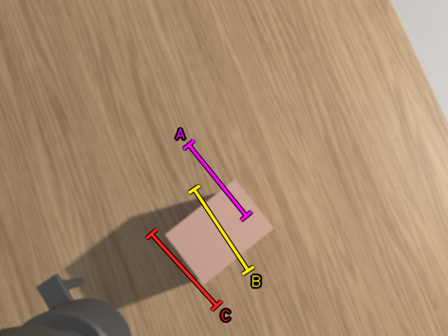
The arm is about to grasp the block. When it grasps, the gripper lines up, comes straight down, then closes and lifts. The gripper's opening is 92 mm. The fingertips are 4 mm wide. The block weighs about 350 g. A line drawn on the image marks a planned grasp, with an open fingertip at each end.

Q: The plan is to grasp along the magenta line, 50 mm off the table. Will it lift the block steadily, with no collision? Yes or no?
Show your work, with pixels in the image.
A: Open fingertips: (188, 144) and (246, 216)
Way in: a finger hits the block at (251, 218).
Answer: No
